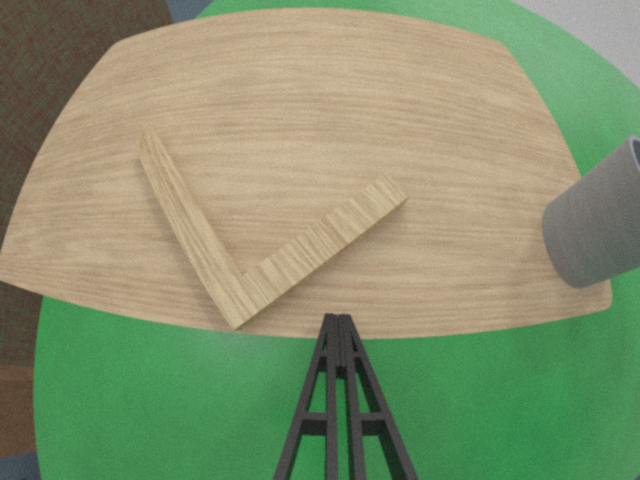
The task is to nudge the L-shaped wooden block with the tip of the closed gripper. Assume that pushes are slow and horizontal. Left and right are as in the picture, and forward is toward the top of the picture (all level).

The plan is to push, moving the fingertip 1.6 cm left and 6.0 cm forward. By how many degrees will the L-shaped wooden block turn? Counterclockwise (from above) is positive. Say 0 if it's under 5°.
16

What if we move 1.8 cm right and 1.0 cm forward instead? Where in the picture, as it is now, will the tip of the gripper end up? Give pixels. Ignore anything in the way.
[371, 299]

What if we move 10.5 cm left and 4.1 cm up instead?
[101, 297]

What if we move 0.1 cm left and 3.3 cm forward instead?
[334, 258]
